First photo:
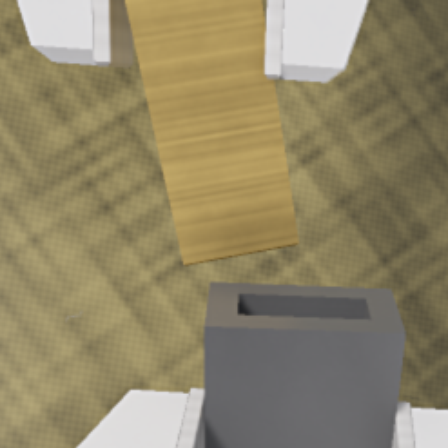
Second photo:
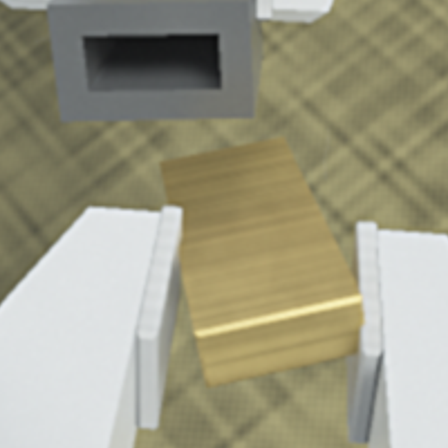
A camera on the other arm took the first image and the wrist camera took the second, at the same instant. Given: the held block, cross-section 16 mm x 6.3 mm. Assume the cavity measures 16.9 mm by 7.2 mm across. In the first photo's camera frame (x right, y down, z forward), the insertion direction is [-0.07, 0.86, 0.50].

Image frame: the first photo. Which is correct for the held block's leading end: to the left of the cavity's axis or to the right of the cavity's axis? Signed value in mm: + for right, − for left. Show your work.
Tip at (239,249), cavity at (303,306)
Gap along the axis ≈ 2.7 mm
Pushed straight in, it lands at (239,267)
Its miss has a component of 65.3 px left
Scale that way ≈ 7.42 px/mm
Offset = 65.3 / 7.42 = 8.8 mm
=> -8.8
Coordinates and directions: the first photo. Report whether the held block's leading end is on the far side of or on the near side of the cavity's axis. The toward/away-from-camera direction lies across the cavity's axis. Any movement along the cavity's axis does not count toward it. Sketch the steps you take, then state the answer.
The first photo: tip at (239,249), cavity at (303,306)
The second photo: tip at (225,170), cavity at (152,62)
Let g be the gap along the axis, d the offset away from the first photo's camera, and s the offset to the right in the first photo
s ≈ -8.8 mm
In the first photo it looks 7.4 mm out along the axis: 0.93 g + 0.38 d + 0.01 s = 7.4
In the second photo it looks 8.6 mm out along the axis: 0.32 g + 0.85 d + 0.42 s = 8.6
Solving: g = 2.5 mm, d = 13.5 mm
=> Far side
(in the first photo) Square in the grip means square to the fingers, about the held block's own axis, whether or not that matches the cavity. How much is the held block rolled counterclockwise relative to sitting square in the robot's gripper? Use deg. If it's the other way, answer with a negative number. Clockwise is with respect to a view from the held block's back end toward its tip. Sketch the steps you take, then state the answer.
Across its tip, its midline runs from (183,259) to (296,238)
Square in the fingers, that would run from (183,255) to (296,242)
So it's rolled about 13° counterclockwise
=> 13
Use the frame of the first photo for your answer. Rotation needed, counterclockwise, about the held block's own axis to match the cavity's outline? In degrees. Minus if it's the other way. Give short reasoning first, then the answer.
Across its tip, its midline runs from (183,259) to (296,238)
Matched to the cavity, that would run from (183,257) to (296,240)
So it's rolled about 7° counterclockwise
=> -7
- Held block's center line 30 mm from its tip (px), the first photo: (196,16)
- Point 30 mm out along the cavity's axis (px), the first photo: (317,58)
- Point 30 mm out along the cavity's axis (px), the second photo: (115,149)
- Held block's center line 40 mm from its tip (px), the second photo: (277,323)
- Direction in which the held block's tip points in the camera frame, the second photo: [-0.19, -0.45, 0.87]
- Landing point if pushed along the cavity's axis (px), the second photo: (227,162)
